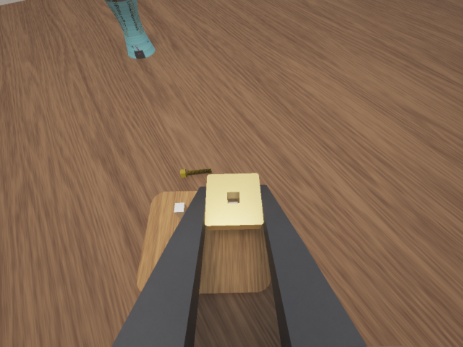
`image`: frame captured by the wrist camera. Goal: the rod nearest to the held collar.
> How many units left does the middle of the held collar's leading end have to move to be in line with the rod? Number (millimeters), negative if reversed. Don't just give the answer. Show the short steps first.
Leading end at (233, 203), rod at (233, 206)
Gap along the axis ≈ 2.3 mm
Pushed straight on, it lands at (233, 204)
Its miss has a component of 0.5 px right
Scale that way ≈ 1.36 px/mm
Offset = 0.5 / 1.36 = 0.4 mm
Answer: +0.4

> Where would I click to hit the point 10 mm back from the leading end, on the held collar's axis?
(233, 198)

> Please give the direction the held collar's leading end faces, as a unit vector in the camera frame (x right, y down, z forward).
[0.02, 0.50, 0.86]

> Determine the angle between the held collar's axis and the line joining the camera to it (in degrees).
21 deg

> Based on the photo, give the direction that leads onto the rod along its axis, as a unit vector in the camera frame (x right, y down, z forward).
[0.00, 0.50, 0.87]

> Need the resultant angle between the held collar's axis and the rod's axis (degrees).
1 deg
